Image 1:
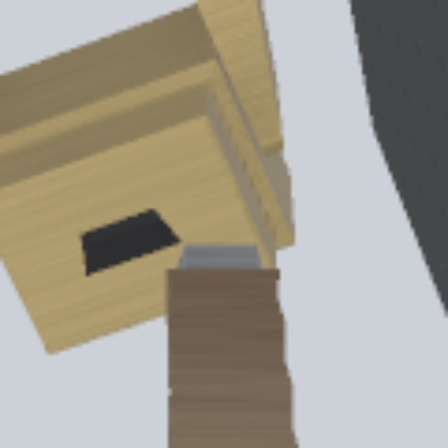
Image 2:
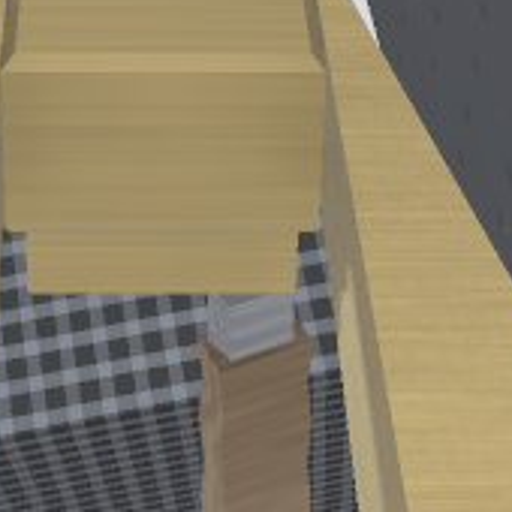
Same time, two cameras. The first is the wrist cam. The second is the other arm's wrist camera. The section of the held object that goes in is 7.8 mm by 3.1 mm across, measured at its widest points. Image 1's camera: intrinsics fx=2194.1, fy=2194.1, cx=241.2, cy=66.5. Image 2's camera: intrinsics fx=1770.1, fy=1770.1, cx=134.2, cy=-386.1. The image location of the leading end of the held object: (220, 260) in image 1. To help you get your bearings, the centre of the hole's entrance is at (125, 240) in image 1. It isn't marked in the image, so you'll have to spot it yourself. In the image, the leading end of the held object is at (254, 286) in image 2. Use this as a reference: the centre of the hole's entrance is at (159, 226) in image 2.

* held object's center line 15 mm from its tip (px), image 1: (226, 349)
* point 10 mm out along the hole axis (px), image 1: (121, 296)
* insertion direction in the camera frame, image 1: [-0.02, -0.40, 0.92]
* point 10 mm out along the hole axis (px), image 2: (159, 317)
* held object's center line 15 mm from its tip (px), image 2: (255, 417)
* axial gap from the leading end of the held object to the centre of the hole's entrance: 0.0075 m
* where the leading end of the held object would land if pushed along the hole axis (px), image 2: (256, 217)
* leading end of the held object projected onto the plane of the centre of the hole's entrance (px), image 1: (219, 219)
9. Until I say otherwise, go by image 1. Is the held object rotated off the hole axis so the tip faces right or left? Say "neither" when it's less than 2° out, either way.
neither
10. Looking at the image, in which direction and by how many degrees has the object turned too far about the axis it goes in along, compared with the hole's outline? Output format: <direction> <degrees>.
clockwise 23
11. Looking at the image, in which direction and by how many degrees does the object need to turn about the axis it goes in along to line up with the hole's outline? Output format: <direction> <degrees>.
counterclockwise 23
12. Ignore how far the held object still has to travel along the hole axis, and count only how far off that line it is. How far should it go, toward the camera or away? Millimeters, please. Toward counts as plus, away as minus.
-2.3 mm
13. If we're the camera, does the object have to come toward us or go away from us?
away from us
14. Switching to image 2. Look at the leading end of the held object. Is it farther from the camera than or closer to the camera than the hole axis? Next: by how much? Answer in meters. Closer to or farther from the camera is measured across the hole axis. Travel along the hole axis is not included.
0.0015 m farther
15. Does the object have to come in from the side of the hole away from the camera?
Yes
